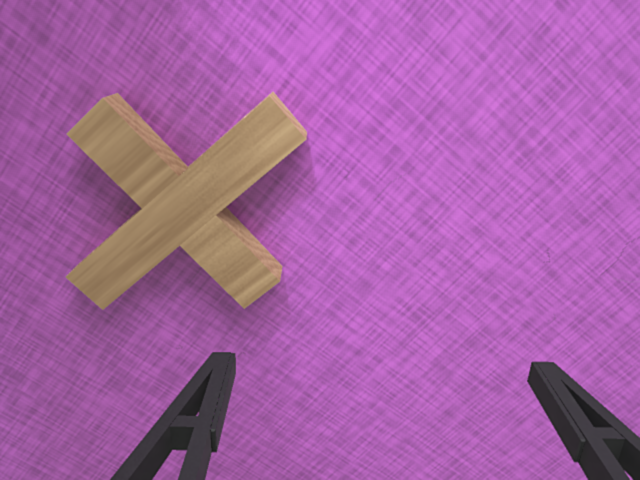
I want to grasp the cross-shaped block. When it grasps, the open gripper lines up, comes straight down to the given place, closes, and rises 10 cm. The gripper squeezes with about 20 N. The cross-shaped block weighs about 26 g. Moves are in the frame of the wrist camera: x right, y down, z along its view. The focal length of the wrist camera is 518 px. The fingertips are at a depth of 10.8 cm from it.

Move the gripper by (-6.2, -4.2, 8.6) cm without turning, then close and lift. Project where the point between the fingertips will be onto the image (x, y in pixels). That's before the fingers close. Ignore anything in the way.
(188, 198)

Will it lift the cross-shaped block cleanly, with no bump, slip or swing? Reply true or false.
true

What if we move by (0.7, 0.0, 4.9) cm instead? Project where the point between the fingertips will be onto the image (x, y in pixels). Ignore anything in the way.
(387, 328)

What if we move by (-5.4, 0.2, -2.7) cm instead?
(58, 420)

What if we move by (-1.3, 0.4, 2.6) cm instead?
(321, 358)
